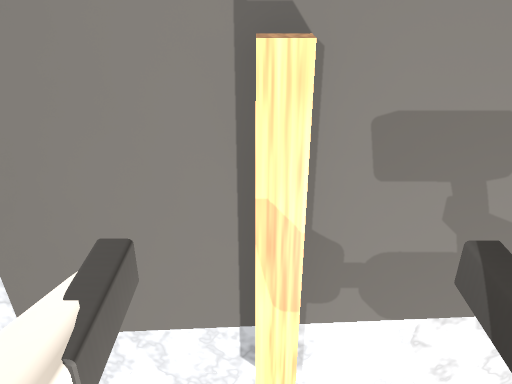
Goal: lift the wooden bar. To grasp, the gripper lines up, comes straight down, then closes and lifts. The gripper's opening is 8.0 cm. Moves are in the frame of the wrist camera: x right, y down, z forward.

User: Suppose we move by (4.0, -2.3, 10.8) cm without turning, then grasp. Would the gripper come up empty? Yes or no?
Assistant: Yes

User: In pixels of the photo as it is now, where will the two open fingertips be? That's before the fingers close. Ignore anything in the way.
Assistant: (276, 181) and (436, 181)

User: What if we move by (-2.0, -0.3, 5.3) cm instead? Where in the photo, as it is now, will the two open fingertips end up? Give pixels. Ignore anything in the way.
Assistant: (121, 229) and (336, 230)

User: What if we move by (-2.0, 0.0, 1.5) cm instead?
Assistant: (80, 252) and (362, 254)

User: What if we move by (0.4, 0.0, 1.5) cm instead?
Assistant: (165, 252) and (447, 254)

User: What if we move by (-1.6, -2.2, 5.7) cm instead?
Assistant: (136, 178) and (345, 179)

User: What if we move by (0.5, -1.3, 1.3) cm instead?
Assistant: (168, 205) and (455, 206)

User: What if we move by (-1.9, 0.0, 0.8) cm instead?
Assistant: (75, 258) and (374, 259)
